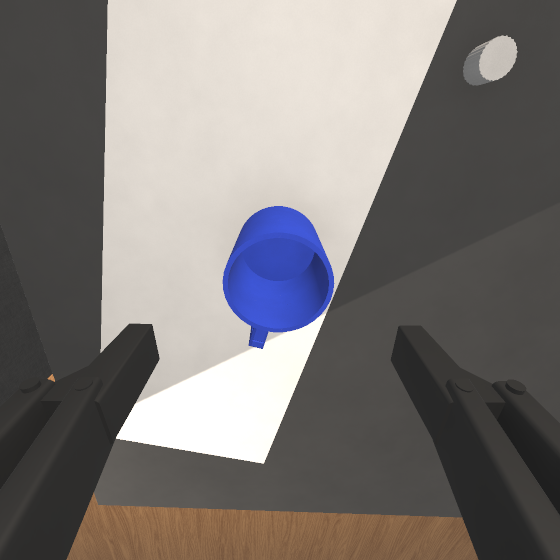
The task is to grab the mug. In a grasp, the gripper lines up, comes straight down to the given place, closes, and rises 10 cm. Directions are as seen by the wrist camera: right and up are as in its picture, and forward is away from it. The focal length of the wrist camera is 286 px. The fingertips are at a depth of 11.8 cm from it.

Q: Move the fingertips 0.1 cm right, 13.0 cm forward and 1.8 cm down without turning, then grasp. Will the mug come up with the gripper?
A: Yes
